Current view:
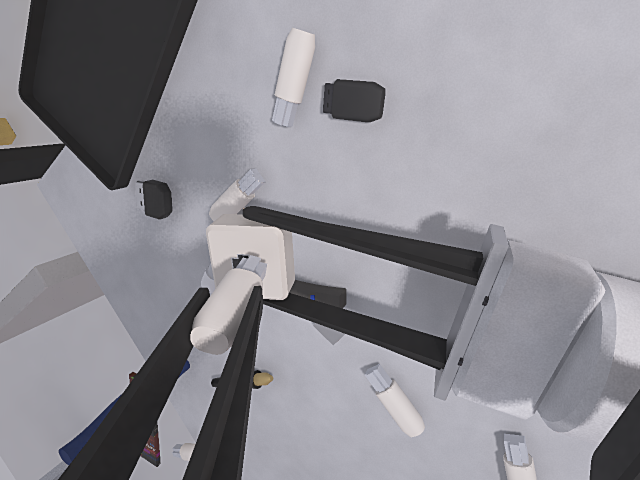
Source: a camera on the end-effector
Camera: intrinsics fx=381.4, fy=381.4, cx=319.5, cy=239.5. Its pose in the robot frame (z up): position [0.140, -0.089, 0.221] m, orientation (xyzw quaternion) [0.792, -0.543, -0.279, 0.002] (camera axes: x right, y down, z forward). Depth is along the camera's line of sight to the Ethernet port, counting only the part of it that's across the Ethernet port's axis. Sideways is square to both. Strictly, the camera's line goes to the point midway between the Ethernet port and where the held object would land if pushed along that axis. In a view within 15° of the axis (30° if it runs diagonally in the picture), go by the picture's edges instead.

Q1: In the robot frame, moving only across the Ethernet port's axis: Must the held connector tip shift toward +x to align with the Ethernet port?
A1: No

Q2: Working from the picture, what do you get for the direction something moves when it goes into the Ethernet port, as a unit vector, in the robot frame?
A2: [0.00, 0.28, -0.96]

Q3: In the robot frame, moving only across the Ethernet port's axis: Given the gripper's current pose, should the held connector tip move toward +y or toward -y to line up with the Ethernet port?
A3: +y

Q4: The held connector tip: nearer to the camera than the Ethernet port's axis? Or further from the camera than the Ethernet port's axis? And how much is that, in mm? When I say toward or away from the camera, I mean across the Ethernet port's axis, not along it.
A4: Nearer, 9 mm

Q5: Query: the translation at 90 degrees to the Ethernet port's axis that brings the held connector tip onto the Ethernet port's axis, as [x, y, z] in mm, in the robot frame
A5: [-7.2, 6.7, 2.0]

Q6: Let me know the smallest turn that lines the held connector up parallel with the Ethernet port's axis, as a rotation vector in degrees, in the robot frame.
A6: [-3, -1, 0]

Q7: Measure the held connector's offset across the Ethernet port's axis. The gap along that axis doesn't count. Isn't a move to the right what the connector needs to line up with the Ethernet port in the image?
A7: No

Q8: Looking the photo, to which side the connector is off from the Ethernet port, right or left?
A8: Right

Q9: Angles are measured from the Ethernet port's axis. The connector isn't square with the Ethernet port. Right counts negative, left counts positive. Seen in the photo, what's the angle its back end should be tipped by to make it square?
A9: 2°

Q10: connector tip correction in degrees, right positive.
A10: 2

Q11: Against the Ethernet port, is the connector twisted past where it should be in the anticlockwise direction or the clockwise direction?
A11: clockwise

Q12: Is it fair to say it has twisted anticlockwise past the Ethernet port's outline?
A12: No

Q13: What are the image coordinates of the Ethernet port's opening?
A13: (244, 265)

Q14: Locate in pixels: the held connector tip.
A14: (254, 266)

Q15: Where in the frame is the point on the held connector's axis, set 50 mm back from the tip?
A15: (212, 335)

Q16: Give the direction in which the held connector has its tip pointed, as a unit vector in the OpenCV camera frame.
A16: [0.13, -0.41, 0.90]

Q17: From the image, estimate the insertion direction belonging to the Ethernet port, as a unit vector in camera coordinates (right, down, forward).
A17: [0.18, -0.41, 0.89]

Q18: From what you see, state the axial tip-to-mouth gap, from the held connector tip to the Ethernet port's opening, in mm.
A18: 9 mm

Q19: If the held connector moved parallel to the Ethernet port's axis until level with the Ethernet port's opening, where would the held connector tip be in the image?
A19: (260, 257)

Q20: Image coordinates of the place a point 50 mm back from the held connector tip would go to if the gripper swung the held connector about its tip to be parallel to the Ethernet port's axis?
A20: (205, 334)
